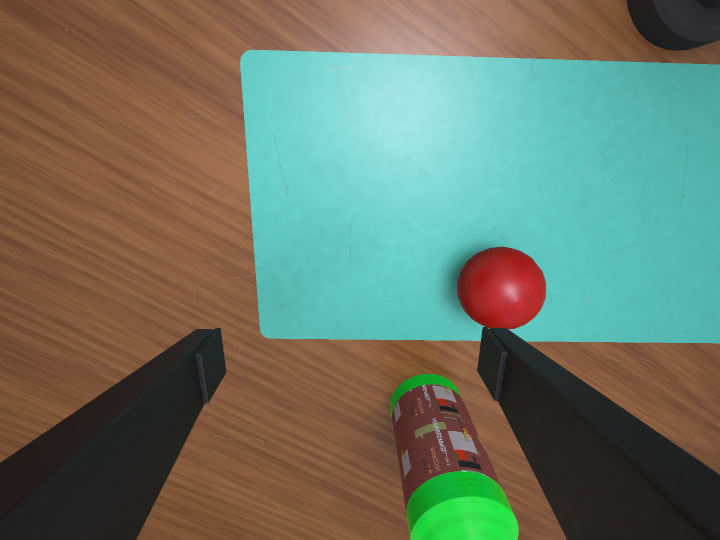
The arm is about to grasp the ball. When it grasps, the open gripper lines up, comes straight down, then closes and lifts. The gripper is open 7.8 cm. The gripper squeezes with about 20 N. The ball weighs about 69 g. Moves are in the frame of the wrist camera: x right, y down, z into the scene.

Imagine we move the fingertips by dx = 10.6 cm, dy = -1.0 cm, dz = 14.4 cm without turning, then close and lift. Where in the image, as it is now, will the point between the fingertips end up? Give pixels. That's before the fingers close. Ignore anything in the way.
(504, 289)

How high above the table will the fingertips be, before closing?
3.5 cm

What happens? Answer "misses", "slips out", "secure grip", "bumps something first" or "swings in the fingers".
secure grip

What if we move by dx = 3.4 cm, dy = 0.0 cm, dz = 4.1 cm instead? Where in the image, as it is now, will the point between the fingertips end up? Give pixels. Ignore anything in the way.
(435, 327)

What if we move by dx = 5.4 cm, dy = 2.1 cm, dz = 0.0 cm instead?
(529, 418)
